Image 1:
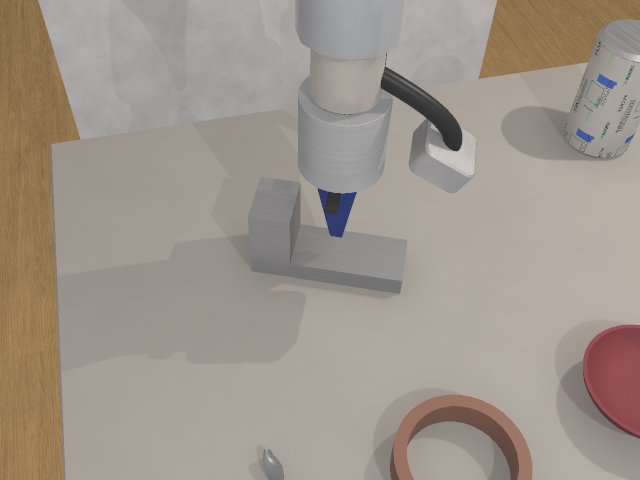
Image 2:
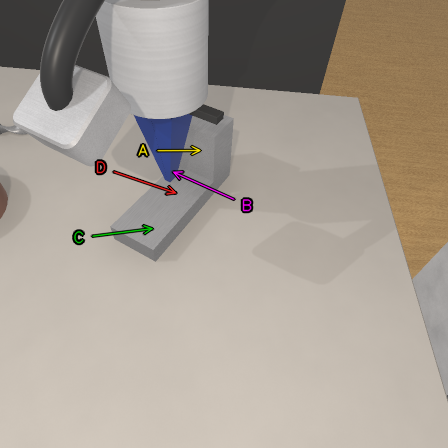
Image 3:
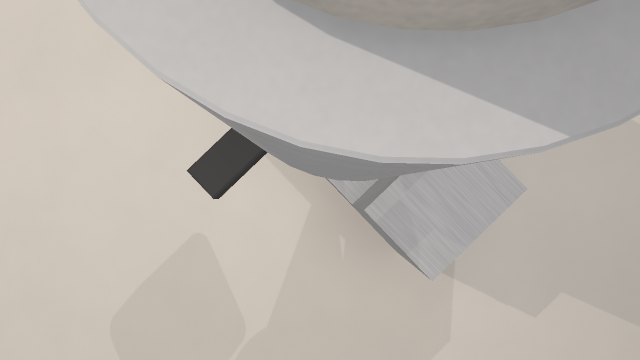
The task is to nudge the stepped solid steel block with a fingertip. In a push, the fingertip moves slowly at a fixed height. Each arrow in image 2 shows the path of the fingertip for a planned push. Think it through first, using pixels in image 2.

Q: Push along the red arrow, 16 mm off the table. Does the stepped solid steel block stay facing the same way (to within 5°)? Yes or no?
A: Center of mass: (187, 174)
Path: (114, 171) to (175, 192)
Looking along the push, its line passes 20 mm right of the center of mass.
Pushing on the right turns it counterclockwise.
Answer: No
